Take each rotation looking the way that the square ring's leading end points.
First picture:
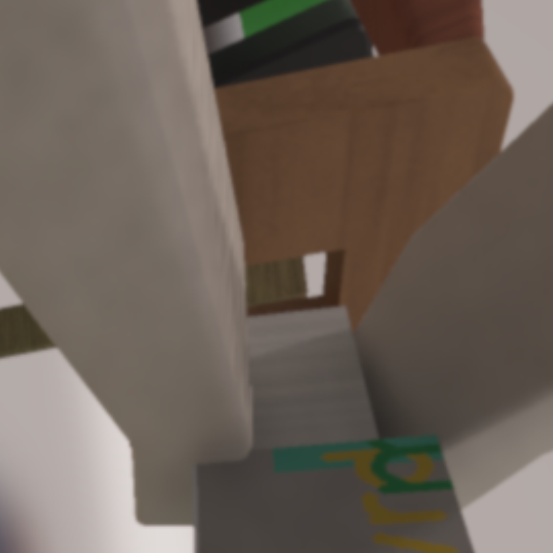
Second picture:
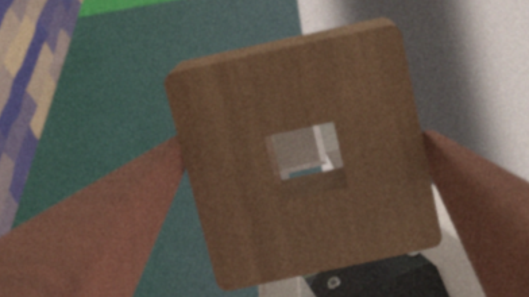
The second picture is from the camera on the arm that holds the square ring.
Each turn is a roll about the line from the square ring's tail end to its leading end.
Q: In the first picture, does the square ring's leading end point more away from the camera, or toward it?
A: toward
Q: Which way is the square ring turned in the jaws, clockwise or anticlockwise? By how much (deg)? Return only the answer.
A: 11.6 degrees anticlockwise
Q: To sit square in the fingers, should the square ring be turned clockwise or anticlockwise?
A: clockwise
